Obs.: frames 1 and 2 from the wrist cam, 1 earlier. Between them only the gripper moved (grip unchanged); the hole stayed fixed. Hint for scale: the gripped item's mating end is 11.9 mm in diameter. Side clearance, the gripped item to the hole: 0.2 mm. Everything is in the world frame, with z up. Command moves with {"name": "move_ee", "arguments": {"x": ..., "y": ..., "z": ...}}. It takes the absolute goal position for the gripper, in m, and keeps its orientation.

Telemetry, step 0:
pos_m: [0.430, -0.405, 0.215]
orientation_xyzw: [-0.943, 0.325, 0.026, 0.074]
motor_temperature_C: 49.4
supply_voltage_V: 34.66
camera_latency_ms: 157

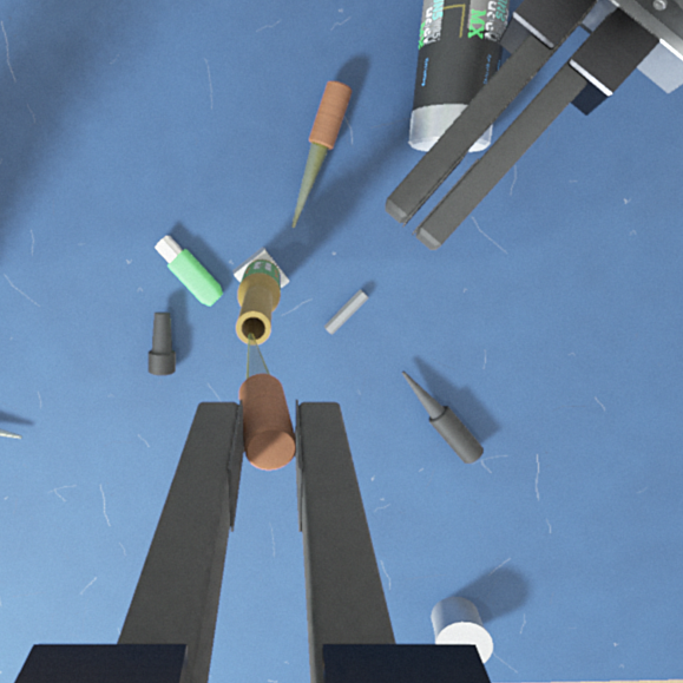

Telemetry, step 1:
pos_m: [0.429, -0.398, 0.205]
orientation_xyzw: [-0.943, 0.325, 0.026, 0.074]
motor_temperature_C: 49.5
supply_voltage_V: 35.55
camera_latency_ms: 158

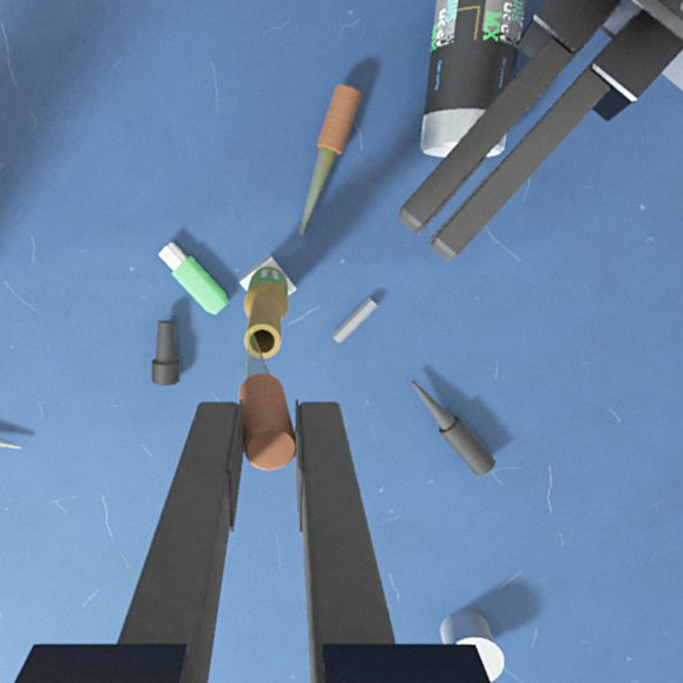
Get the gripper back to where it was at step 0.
{"name": "move_ee", "arguments": {"x": 0.430, "y": -0.405, "z": 0.215}}
